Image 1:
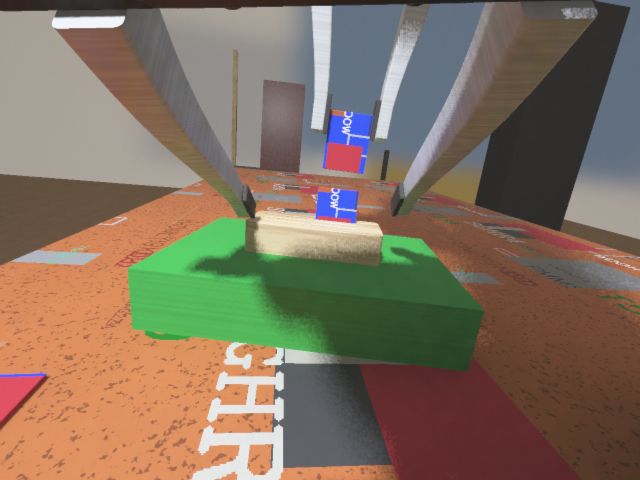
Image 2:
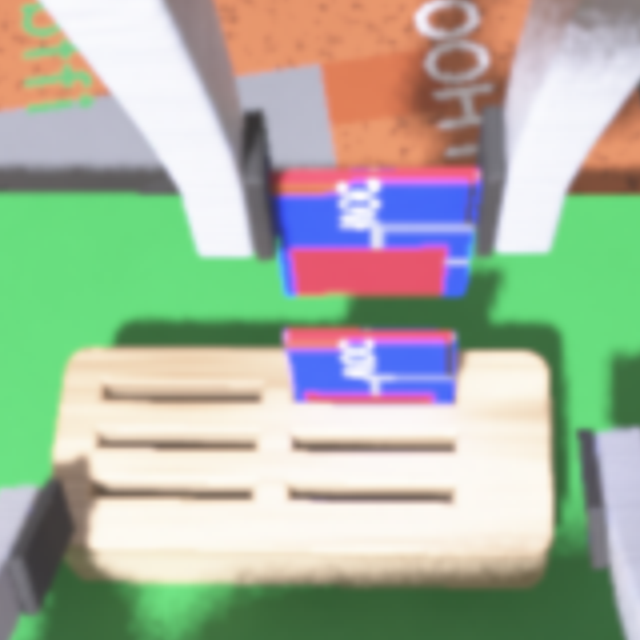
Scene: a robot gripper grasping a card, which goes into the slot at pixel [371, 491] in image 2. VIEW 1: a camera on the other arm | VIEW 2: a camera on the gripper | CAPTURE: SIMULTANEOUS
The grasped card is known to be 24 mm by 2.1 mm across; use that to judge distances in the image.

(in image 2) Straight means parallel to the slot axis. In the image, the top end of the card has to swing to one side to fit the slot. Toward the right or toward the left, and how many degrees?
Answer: Toward the left, 2°

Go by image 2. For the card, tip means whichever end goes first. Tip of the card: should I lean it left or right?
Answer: Right.

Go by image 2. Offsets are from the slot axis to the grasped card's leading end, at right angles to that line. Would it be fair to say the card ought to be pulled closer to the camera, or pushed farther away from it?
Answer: pulled

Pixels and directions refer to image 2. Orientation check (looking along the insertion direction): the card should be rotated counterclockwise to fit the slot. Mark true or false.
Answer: False

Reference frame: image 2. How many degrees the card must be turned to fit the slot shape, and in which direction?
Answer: 2° clockwise

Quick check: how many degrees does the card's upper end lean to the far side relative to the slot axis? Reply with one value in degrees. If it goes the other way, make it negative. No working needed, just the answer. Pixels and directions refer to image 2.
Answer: -6

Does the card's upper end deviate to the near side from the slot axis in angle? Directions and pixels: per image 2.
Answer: Yes

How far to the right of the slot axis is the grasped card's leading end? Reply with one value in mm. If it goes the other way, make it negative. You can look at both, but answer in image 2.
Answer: 3.4
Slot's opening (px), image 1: [334, 226]
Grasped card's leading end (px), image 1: [342, 171]
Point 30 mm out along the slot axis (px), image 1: [340, 172]
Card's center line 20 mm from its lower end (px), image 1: [348, 135]
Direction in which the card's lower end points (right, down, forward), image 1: [-0.13, 0.92, 0.37]
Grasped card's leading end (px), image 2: [374, 287]
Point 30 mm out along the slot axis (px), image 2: [361, 408]
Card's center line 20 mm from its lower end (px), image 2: [374, 222]
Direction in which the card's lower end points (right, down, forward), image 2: [0.01, 0.35, 0.94]
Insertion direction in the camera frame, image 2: [0.05, 0.44, 0.90]
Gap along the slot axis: 29.7 mm
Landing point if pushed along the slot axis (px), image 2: [382, 381]
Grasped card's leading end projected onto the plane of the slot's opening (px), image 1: [337, 220]

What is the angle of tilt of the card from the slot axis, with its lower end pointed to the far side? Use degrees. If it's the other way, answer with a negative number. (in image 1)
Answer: 6
